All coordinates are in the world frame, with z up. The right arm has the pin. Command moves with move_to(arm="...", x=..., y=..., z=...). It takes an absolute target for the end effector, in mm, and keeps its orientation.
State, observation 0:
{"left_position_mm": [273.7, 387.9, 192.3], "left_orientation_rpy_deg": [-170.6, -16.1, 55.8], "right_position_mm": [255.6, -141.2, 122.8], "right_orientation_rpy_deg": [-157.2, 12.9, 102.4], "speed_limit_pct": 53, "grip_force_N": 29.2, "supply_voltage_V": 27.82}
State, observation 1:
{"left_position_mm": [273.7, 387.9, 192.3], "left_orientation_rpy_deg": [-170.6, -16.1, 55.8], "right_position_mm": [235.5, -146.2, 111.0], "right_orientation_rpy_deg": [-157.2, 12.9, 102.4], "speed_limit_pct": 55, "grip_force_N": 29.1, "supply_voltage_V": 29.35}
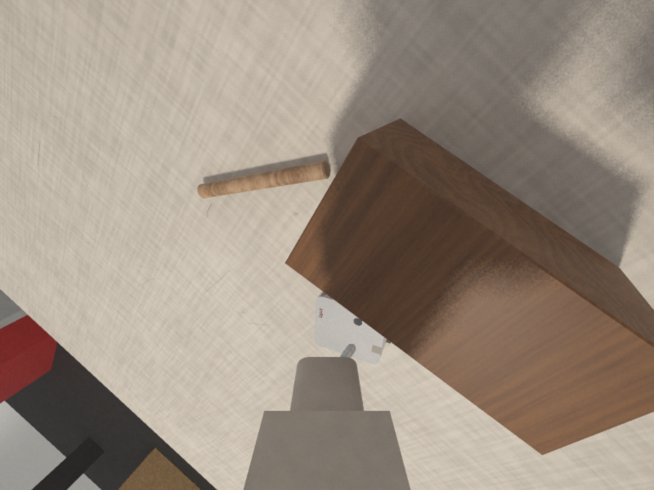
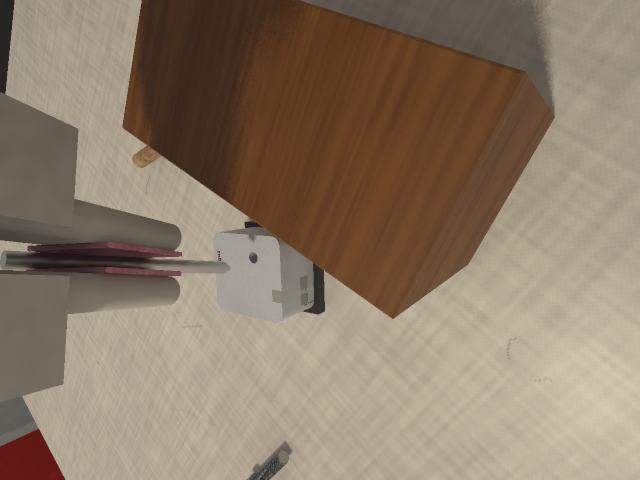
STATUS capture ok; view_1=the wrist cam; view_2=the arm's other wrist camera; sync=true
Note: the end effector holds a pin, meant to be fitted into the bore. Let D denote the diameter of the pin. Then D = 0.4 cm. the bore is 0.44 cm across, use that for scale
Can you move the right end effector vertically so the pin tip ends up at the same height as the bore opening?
move_to(arm="right", x=235.5, y=-146.2, z=96.9)
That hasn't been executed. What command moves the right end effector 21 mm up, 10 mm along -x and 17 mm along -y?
move_to(arm="right", x=225.5, y=-163.2, z=132.0)
